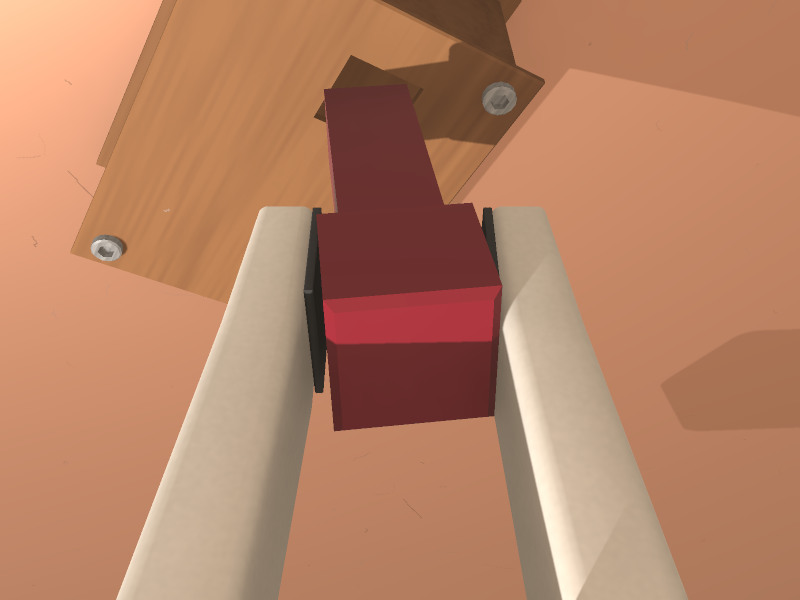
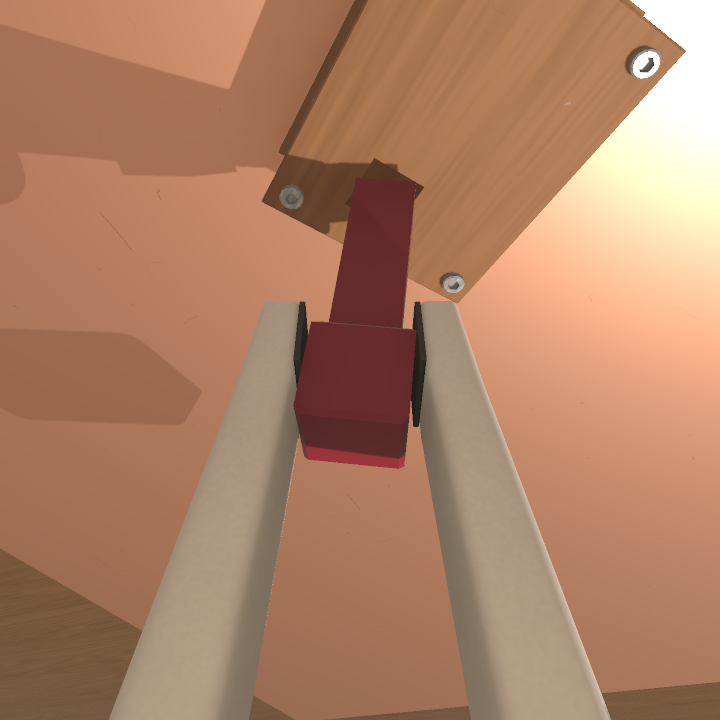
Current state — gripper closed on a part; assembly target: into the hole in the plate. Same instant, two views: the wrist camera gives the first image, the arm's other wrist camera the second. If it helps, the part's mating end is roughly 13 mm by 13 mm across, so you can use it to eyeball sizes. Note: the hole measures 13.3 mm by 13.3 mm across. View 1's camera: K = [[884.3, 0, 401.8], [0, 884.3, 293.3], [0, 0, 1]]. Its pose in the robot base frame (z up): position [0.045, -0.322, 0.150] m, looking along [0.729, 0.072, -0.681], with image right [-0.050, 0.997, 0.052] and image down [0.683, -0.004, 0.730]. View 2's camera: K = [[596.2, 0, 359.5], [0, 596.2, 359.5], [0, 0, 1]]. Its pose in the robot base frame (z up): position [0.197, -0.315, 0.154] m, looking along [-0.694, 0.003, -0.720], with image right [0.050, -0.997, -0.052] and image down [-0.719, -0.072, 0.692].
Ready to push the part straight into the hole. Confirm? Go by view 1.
Not yet. Swing the part's rear end 4° left and 11° away from the camera, pivoting on its leading end. Turn it 30° clockwise, as seen from its rear end. Move the part 0.8 mm towards the camera. Then push it straight in.
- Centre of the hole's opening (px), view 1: (368, 103)
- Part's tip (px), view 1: (366, 124)
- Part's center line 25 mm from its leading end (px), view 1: (382, 201)
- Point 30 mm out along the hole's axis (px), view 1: (373, 228)
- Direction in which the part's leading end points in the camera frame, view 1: [-0.12, -0.58, 0.81]
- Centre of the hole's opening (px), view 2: (384, 195)
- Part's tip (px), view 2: (385, 202)
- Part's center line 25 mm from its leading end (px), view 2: (373, 285)
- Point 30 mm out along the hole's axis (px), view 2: (380, 271)
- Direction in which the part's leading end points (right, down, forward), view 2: [0.12, -0.81, 0.57]
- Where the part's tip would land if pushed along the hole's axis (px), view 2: (385, 192)
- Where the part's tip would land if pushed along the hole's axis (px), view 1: (366, 107)
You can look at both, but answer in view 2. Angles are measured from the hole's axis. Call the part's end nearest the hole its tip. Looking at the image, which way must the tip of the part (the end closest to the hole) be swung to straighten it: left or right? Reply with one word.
left
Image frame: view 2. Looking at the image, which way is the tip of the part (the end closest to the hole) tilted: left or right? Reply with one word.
right
